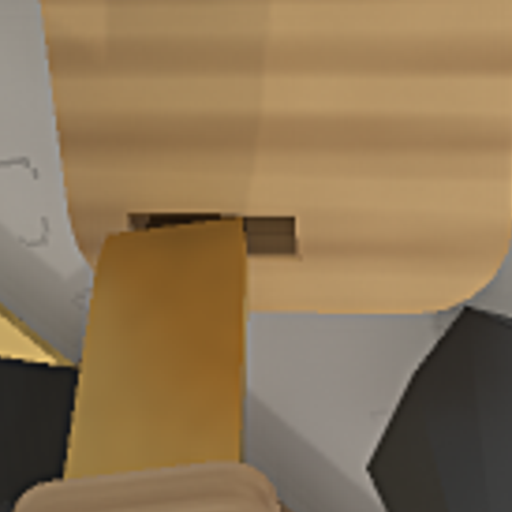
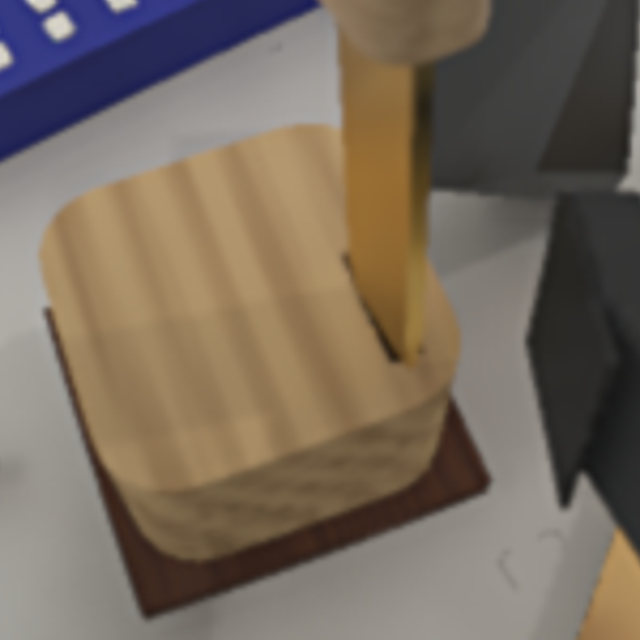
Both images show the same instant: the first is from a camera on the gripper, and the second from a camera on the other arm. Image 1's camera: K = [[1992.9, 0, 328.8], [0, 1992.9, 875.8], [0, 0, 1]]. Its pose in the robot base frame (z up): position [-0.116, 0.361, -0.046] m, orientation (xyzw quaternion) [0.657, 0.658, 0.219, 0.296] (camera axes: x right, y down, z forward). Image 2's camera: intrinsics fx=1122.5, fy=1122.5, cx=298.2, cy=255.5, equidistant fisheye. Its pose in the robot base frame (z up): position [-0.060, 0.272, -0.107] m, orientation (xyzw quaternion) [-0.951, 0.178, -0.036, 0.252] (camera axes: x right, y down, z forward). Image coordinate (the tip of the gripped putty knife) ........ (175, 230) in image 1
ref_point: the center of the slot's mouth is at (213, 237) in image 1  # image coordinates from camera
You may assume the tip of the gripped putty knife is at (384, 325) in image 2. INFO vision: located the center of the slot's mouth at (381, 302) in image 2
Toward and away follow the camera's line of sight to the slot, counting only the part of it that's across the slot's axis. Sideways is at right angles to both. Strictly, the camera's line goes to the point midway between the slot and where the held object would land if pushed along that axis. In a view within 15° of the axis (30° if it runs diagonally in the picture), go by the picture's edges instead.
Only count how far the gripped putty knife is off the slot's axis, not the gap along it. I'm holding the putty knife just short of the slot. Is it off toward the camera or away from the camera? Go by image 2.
It's off toward the camera.
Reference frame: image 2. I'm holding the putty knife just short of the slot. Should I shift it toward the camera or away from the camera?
I should shift it away from the camera.
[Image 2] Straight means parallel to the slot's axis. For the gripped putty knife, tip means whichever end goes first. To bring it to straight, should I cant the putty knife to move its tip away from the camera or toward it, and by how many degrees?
Tip away from the camera, 6°
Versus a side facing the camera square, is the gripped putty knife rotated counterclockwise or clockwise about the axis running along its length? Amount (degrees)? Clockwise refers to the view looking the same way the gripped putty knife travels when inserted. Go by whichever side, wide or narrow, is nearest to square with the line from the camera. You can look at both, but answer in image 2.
counterclockwise, 28 degrees
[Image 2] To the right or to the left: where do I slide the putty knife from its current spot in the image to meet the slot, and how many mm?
To the left, 1 mm
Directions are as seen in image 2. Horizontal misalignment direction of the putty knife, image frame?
right
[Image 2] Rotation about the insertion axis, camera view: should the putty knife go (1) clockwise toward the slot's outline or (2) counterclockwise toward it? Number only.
1
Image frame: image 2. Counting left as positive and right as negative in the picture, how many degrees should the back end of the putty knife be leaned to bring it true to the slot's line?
-3°
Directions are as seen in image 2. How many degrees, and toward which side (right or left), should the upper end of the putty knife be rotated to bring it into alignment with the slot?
3° to the right
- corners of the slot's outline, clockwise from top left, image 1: (129, 216), (294, 217), (296, 258), (134, 256)
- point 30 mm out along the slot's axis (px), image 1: (163, 390)
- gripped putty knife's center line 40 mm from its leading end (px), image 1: (156, 443)
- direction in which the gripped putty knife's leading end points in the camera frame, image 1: [-0.02, -0.68, 0.74]
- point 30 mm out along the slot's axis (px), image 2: (394, 164)
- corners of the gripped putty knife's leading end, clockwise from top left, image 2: (355, 287), (363, 283), (415, 366), (407, 369)
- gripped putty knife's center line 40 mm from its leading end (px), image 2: (383, 92)
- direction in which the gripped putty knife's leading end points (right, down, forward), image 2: [0.07, 0.58, 0.81]
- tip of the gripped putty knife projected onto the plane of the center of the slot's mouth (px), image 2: (384, 329)
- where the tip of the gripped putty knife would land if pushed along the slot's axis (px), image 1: (177, 226)
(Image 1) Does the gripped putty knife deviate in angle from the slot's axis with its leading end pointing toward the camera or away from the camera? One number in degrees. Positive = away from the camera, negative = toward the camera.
3
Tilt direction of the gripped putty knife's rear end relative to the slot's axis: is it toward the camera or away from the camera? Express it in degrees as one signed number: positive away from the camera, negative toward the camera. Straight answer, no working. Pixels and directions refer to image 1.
-3
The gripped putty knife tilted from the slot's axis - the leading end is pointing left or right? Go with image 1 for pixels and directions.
left
